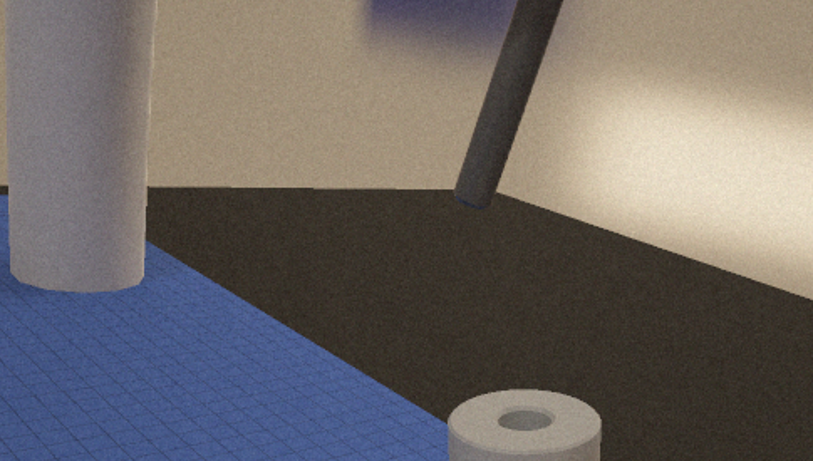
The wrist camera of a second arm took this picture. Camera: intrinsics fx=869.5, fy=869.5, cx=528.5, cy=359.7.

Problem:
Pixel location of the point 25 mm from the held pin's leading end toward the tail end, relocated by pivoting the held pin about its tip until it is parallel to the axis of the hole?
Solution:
(467, 11)
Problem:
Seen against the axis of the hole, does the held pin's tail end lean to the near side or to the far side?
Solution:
Near side
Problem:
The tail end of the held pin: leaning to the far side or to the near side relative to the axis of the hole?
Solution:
Near side
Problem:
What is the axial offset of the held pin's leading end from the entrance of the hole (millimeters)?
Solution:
28.9 mm
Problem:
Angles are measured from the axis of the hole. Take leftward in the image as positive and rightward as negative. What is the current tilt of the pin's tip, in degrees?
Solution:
20°
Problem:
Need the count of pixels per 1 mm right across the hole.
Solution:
7.0
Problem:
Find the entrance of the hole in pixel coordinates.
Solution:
(524, 417)
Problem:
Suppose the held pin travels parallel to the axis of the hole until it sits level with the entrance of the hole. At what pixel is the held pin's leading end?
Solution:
(474, 392)
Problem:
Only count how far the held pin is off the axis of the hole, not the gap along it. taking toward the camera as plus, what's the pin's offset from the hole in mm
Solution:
-9.6 mm
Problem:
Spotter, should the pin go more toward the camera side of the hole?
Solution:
Yes
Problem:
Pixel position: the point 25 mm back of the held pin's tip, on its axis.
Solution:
(532, 25)
